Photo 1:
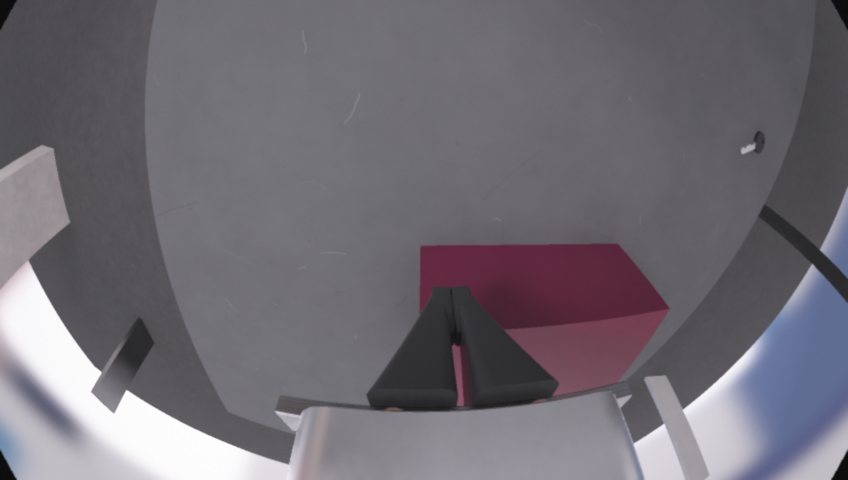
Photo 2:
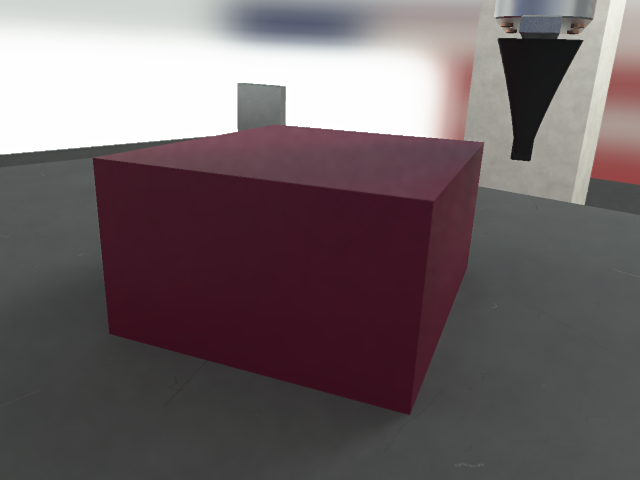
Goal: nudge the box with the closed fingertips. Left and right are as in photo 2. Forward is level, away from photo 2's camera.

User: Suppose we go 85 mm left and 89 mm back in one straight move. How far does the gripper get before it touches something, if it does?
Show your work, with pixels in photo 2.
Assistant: Path of the gripper's tip: [520, 158] to [344, 197]
Height above the table: 61 mm to 61 mm
After 36 mm, a finger hits the box at [471, 157].
Answer: About 36 mm
